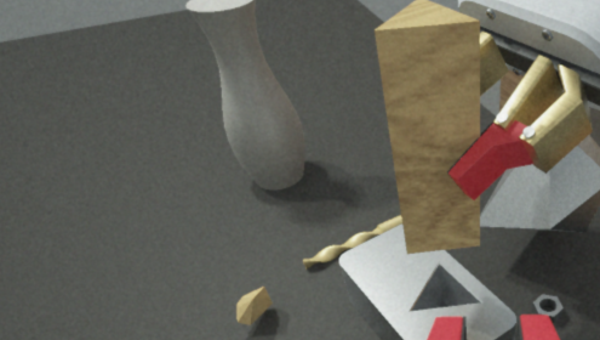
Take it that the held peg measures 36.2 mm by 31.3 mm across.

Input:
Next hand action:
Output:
It's lined up and straight, so slide it straight in.
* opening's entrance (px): (443, 290)
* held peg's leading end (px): (441, 235)
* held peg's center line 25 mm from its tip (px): (438, 196)
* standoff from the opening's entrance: 41.9 mm
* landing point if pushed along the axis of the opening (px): (444, 290)
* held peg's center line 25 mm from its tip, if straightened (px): (438, 196)
